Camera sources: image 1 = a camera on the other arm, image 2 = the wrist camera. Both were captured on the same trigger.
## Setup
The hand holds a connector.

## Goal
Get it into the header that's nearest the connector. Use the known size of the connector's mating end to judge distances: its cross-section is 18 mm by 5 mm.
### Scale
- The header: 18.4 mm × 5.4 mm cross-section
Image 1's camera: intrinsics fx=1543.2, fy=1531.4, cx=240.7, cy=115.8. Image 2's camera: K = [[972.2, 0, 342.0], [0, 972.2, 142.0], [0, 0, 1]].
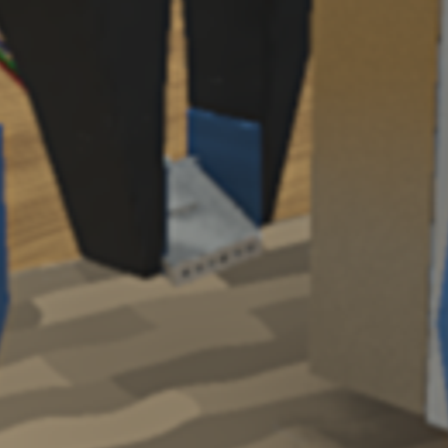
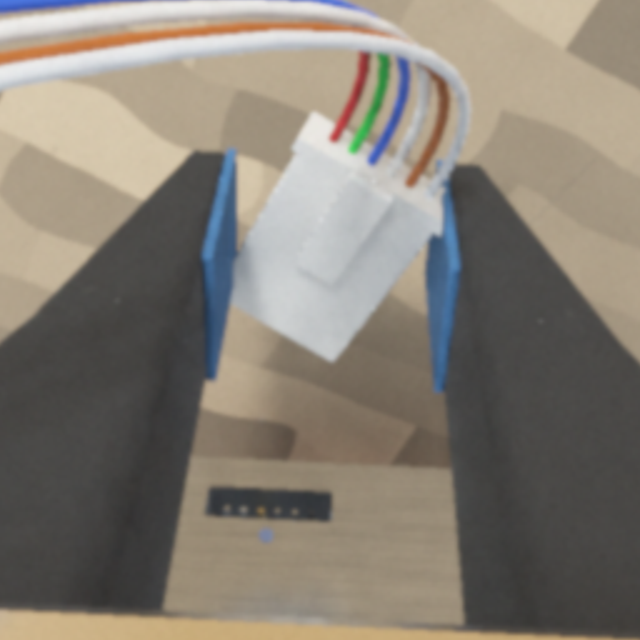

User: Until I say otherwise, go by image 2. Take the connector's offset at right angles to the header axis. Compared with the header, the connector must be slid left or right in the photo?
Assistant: Left
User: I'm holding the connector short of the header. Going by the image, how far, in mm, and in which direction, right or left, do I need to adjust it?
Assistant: 1.0 mm, left
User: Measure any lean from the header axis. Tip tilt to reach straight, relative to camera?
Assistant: 12.4° toward the camera.
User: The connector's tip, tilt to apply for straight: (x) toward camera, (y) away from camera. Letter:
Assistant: x
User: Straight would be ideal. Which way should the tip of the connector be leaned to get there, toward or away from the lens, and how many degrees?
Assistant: Toward the lens, 12.4°
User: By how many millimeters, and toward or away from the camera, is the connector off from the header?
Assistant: 3.1 mm away from the camera.
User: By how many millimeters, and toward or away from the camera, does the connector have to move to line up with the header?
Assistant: 3.1 mm toward the camera.
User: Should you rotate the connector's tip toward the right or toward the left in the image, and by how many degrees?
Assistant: Toward the right, 22.0°
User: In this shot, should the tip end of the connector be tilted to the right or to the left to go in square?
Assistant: It should be tilted to the right.
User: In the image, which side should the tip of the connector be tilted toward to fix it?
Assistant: Right
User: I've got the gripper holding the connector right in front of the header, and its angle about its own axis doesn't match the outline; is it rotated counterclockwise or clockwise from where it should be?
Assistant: It's rotated 13.6° clockwise from where it should be.
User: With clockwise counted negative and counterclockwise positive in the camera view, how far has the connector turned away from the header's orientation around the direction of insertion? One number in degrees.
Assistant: -13.6°
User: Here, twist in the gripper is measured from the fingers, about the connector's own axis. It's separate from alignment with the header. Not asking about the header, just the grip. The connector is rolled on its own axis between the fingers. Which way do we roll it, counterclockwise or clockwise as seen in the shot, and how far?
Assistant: Counterclockwise, 15.8°
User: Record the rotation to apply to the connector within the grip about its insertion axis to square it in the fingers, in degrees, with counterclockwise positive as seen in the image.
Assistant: +15.8°
